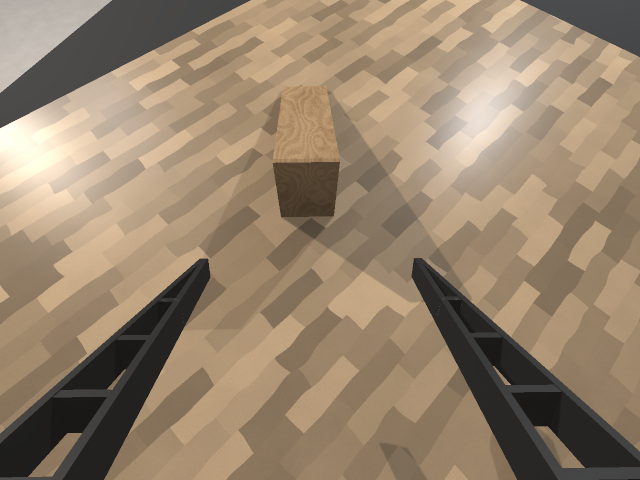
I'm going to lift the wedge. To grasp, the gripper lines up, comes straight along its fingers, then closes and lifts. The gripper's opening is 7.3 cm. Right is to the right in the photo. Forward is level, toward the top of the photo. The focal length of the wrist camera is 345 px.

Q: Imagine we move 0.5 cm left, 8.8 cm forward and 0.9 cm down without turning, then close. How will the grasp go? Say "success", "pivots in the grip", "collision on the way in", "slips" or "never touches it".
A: never touches it
